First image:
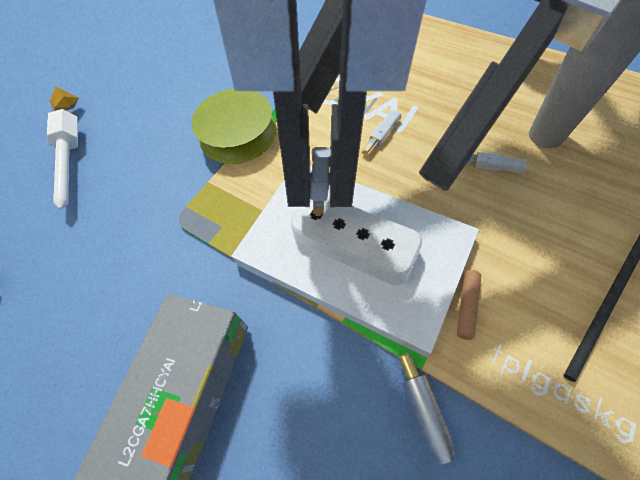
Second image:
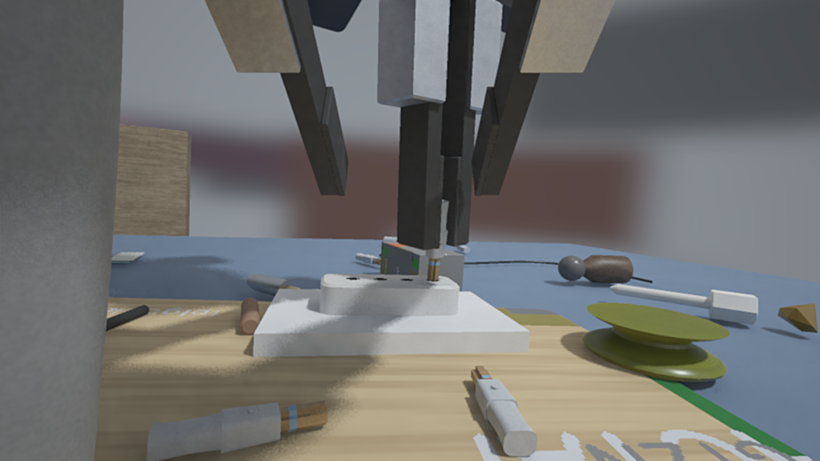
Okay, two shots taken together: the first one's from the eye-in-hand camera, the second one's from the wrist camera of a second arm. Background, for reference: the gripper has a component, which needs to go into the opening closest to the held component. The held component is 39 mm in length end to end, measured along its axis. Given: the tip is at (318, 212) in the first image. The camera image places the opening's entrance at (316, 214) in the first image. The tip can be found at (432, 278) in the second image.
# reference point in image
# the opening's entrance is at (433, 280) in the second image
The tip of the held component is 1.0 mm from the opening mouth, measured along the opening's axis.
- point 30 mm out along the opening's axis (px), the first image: (310, 177)
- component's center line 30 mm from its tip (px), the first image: (320, 167)
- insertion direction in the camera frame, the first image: [0.07, 0.47, 0.88]
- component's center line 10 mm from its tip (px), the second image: (434, 259)
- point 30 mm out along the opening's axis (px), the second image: (437, 219)
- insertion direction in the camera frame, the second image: [-0.06, 1.00, 0.07]
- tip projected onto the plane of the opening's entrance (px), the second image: (432, 280)
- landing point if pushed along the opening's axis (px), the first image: (318, 213)
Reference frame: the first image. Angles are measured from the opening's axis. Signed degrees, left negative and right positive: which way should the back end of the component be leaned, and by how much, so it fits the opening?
-7.4°
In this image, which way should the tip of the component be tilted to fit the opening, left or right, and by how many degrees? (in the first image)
Right, 7.4 degrees
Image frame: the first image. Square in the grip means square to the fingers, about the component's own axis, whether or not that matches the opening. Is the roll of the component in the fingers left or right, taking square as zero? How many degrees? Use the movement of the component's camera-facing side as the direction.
right, 0.2°
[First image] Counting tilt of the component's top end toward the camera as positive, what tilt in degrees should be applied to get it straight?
8.0°
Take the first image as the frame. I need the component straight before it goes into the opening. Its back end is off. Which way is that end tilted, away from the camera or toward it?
Away from the camera.
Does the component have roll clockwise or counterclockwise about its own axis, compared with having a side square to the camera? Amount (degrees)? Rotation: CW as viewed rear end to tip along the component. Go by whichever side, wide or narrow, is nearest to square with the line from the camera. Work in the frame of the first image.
counterclockwise, 2.4°
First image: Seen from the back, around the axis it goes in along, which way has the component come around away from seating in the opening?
Counterclockwise
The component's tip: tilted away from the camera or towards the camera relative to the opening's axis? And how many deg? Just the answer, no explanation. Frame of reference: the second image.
away, 10.7°
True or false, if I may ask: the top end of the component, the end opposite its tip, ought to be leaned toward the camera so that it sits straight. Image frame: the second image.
False
